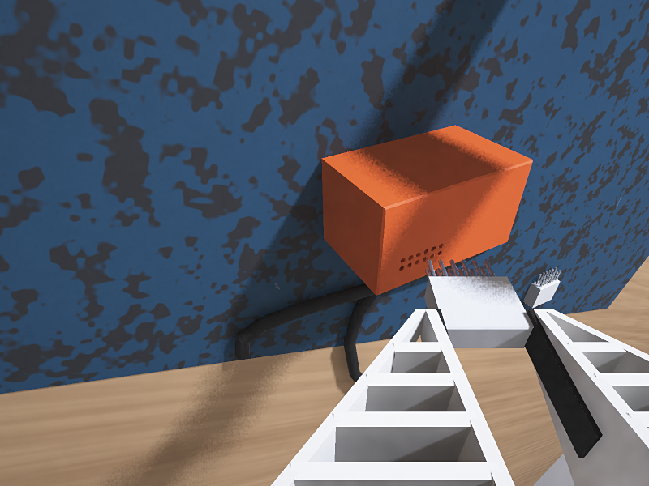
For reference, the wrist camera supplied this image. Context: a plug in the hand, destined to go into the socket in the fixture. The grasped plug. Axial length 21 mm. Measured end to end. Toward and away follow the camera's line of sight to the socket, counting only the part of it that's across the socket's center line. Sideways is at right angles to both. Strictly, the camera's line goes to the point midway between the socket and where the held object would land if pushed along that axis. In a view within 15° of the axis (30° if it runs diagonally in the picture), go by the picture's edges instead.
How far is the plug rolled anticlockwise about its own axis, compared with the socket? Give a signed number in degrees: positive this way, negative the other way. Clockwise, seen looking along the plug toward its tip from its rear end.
-1

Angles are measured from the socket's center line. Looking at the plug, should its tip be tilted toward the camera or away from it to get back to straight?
toward

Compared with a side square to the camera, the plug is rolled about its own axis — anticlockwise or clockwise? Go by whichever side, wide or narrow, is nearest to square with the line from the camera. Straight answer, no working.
clockwise

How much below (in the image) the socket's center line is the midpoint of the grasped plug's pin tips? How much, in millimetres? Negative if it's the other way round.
-3.7

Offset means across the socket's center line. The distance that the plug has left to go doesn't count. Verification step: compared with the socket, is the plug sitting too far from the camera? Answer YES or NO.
NO

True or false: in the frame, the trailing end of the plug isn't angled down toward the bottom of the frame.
False

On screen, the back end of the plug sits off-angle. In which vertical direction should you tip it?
Up
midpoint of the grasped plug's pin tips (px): (456, 265)
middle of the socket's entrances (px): (421, 257)
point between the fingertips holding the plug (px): (480, 321)
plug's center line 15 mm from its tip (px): (476, 315)
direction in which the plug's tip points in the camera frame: [0.00, -0.61, 0.79]
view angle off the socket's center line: 56°

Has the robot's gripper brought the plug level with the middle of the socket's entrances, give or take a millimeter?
no
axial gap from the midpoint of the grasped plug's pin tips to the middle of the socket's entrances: 14.1 mm
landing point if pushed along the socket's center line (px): (416, 234)
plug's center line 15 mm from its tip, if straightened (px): (509, 307)
